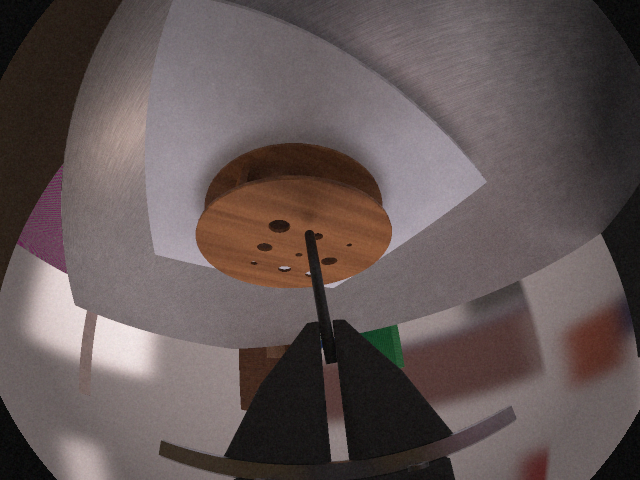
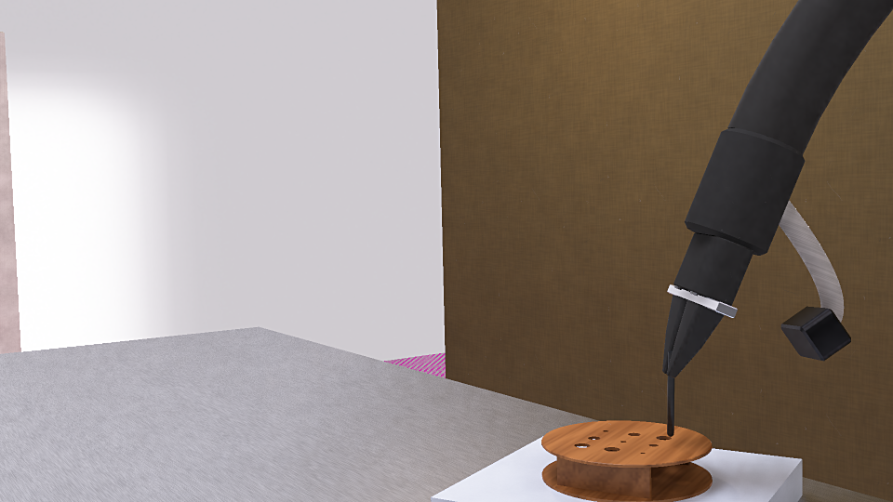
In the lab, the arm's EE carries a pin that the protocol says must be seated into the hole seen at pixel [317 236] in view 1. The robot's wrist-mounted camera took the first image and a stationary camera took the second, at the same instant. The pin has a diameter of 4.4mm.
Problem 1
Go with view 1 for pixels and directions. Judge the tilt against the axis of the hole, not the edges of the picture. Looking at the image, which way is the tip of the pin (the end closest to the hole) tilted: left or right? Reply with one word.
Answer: left
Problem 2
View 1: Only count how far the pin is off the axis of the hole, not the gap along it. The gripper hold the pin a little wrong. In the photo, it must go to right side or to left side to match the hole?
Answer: Right side
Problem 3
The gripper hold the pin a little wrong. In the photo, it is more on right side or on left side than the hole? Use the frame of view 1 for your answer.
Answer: Left side
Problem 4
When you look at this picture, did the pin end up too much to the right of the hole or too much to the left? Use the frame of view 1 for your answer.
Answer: left
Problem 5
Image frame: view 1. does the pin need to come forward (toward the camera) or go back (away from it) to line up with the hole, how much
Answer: back, 11.7 mm
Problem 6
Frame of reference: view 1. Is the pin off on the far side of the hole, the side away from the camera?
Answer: No
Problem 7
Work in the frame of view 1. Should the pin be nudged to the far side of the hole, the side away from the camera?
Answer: Yes
